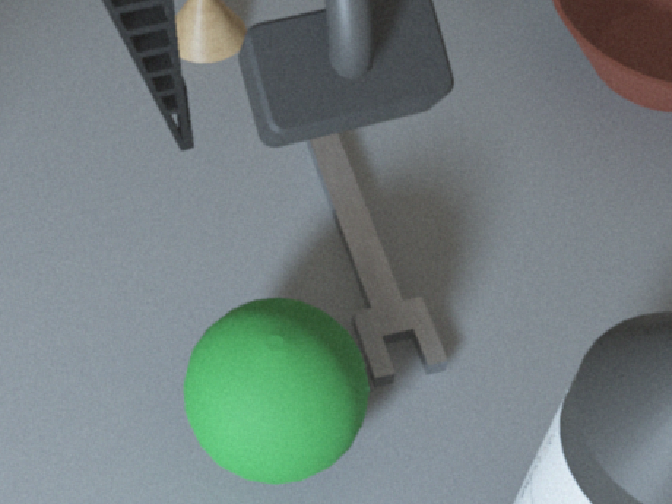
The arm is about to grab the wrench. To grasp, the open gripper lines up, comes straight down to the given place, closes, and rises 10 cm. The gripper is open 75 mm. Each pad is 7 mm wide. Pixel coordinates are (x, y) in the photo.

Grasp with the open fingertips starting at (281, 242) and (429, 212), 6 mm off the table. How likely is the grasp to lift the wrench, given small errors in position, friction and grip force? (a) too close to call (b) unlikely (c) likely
c
